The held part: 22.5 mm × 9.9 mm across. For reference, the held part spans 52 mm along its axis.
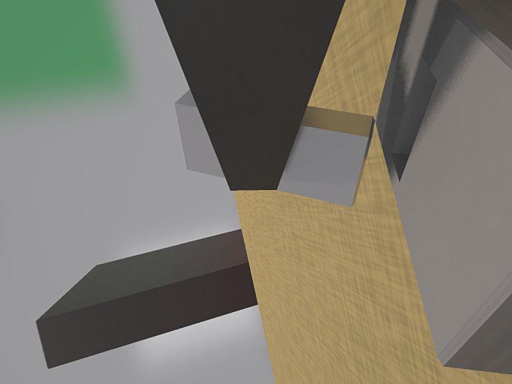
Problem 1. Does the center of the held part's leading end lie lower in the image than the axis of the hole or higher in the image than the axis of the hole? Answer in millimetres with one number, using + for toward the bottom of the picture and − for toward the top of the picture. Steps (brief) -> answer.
Tip at (364, 164), hole at (410, 122)
Gap along the axis ≈ 5.6 mm
Pushed straight in, it lands at (386, 165)
Its miss has a component of 43.9 px toward the bottom of the picture
Scale that way ≈ 4.29 px/mm
Offset = 43.9 / 4.29 = 10.2 mm
Final answer: 10.2
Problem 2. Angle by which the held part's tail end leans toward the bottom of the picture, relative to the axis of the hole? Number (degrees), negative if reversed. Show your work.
Tip at (364, 164)
50 mm back along its center line: (192, 130)
If it were straight, that would be at (177, 151)
The difference has a component of 21.2 px toward the top of the picture
At about 3.53 px/mm, that's 21.2 / 3.53 = 6.0 mm
Its tail end leans asin(6.0 / 50) = 7° that way, so its tip points toward the bottom of the picture
Final answer: -7
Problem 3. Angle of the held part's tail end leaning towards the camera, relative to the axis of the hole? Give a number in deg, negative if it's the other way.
-11
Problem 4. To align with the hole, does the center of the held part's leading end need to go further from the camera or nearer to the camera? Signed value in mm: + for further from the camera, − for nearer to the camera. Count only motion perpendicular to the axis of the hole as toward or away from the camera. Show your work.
Tip at (364, 164), hole at (410, 122)
Gap along the axis ≈ 5.6 mm
Pushed straight in, it lands at (386, 165)
Its miss has a component of 18.1 px further from the camera
Scale that way ≈ 1.3 px/mm
Offset = 18.1 / 1.3 = 13.9 mm
Final answer: -13.9
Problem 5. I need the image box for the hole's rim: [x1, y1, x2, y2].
[390, 56, 437, 182]
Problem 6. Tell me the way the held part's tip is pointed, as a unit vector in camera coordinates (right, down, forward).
[0.94, 0.22, -0.25]
